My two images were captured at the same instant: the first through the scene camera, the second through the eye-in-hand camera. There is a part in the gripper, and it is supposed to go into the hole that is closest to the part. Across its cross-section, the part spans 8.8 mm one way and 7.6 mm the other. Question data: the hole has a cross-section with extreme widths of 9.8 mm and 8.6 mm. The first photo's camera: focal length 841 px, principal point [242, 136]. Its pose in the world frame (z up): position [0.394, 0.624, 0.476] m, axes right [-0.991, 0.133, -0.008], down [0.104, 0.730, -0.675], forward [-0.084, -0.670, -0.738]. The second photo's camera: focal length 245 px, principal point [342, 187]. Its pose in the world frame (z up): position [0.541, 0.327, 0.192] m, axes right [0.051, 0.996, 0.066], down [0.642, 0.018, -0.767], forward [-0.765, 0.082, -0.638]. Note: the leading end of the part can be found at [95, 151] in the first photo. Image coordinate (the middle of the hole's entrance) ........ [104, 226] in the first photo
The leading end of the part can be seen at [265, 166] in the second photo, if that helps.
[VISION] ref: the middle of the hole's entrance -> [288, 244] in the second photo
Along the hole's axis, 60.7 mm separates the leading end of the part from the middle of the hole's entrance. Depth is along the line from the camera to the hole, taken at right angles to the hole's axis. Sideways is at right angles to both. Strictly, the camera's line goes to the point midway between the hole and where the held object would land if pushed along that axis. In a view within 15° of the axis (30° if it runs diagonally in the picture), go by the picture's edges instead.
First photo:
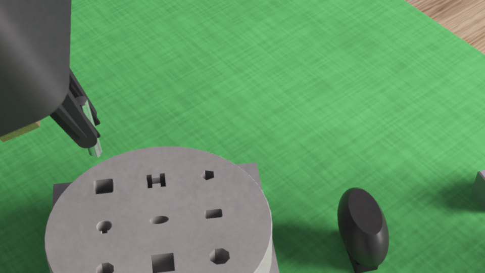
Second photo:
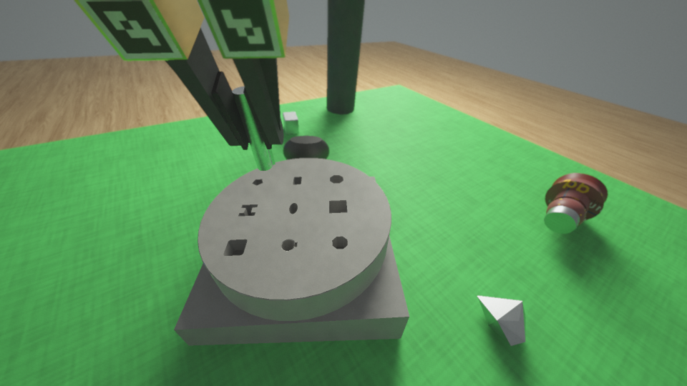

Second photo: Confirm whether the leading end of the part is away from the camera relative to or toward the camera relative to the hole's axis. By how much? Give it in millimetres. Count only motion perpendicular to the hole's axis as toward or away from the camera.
away, 4 mm
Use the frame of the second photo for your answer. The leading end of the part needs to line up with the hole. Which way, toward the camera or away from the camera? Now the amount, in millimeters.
toward, 4 mm
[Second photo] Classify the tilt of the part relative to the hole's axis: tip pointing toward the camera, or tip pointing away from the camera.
away
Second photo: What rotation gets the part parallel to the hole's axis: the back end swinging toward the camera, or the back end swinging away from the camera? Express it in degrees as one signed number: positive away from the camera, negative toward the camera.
4.1
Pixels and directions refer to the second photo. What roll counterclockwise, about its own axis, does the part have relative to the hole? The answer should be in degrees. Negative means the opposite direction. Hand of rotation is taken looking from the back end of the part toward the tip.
23.9
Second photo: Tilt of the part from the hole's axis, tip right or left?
right
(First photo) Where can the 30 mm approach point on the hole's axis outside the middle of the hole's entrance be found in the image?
[97, 192]
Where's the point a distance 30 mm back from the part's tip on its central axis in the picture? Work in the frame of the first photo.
[83, 112]
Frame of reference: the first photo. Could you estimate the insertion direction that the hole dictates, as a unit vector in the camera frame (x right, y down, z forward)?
[0.02, 0.73, 0.69]
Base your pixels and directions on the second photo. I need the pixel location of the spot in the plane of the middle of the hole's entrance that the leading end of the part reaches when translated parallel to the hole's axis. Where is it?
[284, 241]
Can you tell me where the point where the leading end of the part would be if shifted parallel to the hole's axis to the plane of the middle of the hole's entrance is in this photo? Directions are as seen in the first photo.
[109, 222]
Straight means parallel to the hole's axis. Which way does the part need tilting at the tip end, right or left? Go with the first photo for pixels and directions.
Left
